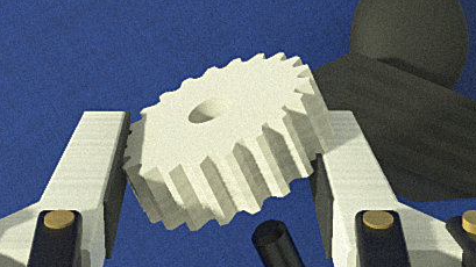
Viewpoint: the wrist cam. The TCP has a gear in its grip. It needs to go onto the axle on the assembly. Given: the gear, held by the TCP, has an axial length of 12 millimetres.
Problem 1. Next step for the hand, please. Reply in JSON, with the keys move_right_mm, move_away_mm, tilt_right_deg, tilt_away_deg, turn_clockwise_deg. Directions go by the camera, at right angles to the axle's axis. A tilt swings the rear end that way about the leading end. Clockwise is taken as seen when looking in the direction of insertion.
{"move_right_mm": -0.5, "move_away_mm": 0.2, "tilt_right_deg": 0, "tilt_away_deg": 0, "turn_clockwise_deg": 0}
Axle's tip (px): [266, 228]
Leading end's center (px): [236, 160]
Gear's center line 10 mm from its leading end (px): [216, 119]
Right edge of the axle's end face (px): [278, 222]
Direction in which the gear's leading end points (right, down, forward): [0.41, 0.88, 0.23]
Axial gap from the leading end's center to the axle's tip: 17 mm
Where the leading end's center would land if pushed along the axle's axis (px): [268, 227]
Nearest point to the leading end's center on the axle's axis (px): [234, 161]
